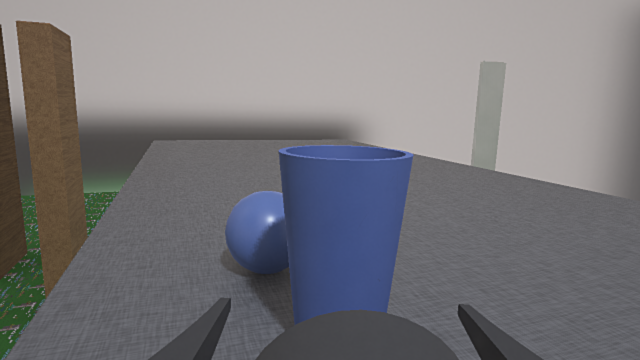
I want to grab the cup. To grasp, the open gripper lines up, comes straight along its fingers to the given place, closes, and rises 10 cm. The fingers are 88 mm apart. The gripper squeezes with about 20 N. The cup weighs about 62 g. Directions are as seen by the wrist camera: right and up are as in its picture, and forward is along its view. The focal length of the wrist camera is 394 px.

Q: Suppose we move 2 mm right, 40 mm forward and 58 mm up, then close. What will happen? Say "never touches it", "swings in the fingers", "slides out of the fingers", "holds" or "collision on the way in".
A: holds

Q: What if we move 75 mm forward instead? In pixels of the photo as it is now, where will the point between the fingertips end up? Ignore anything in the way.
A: (336, 264)

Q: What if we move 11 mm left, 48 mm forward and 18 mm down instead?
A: (316, 311)

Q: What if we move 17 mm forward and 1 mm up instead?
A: (341, 291)

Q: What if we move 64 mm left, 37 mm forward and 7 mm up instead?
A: (207, 266)

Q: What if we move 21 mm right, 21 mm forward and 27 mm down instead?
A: (389, 351)

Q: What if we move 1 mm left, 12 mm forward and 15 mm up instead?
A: (340, 260)

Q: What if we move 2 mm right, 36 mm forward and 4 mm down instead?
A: (343, 290)
